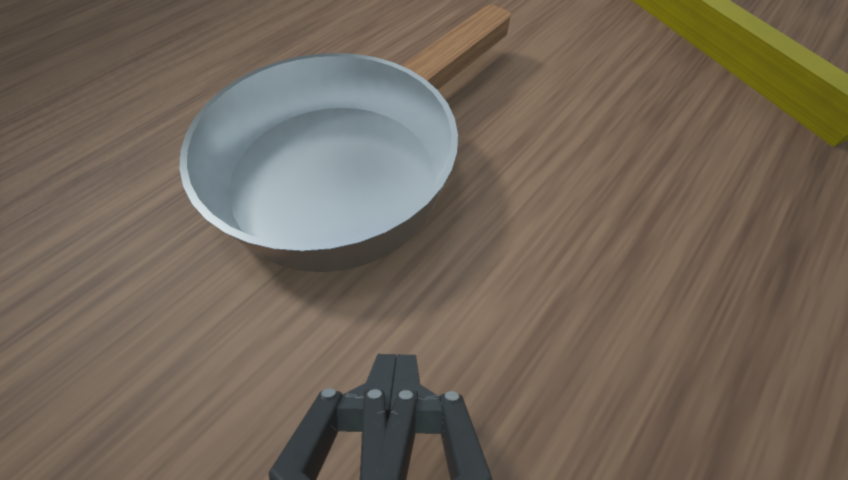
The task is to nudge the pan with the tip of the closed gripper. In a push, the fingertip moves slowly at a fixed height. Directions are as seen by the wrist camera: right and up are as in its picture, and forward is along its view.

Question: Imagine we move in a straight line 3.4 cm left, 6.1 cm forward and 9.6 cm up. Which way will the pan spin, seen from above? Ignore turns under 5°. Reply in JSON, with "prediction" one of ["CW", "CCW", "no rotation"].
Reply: {"prediction": "no rotation"}

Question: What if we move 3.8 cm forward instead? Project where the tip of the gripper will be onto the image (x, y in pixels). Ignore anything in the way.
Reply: (401, 340)

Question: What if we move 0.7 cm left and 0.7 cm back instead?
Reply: (376, 369)

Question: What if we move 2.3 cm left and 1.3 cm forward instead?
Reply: (344, 354)

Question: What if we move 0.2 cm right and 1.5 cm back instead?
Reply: (398, 376)
